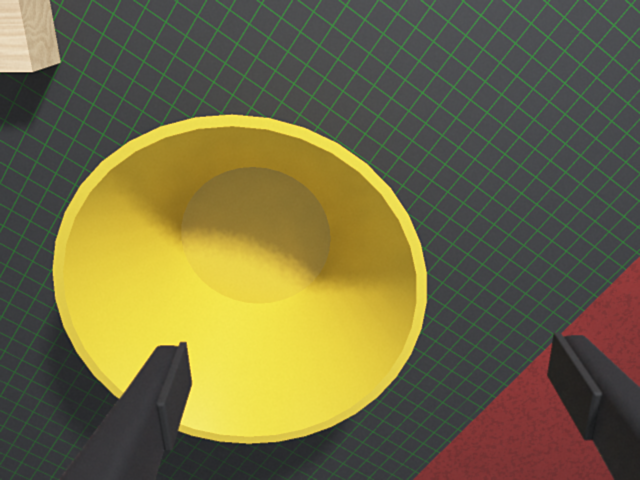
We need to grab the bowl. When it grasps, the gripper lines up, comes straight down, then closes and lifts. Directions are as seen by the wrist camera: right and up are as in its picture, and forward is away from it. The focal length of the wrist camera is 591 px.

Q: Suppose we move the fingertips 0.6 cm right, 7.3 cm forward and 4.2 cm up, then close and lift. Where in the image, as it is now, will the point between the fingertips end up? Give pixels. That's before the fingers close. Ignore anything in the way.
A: [369, 200]

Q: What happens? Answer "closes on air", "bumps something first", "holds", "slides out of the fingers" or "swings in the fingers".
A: swings in the fingers

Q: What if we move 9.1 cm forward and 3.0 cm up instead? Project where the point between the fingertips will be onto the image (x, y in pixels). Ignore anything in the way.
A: [350, 235]

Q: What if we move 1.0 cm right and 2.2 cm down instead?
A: [411, 450]
